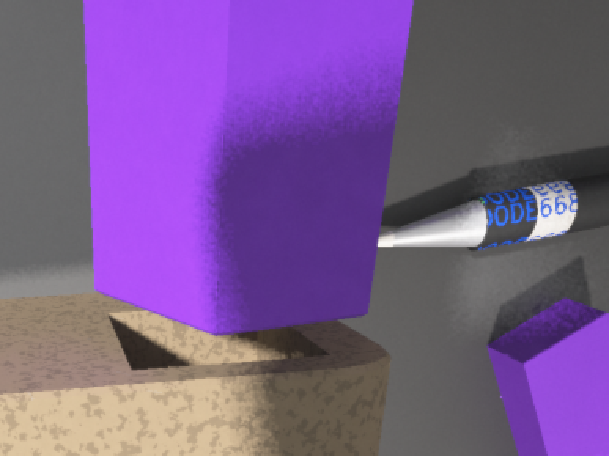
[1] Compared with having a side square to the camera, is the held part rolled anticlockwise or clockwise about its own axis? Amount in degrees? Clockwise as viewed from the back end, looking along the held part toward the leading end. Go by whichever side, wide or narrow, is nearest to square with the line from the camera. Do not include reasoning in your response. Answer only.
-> 34° anticlockwise
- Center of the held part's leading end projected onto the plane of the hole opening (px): [220, 348]

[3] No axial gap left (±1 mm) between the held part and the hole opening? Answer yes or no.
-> No
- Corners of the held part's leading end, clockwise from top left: [94, 292], [224, 279], [367, 316], [215, 337]

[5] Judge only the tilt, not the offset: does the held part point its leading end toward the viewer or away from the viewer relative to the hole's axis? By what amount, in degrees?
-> 0°
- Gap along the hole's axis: 3.6 mm
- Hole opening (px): [204, 331]
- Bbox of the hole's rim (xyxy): [106, 303, 331, 370]

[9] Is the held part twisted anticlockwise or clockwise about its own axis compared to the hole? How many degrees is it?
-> 21° anticlockwise
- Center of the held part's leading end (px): [220, 303]

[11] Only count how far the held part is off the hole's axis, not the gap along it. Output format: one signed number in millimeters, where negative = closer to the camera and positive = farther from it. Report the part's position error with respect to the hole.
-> -6.1

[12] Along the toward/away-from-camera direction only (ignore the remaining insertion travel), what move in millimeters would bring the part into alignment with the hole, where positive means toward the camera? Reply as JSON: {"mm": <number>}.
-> {"mm": -6.1}
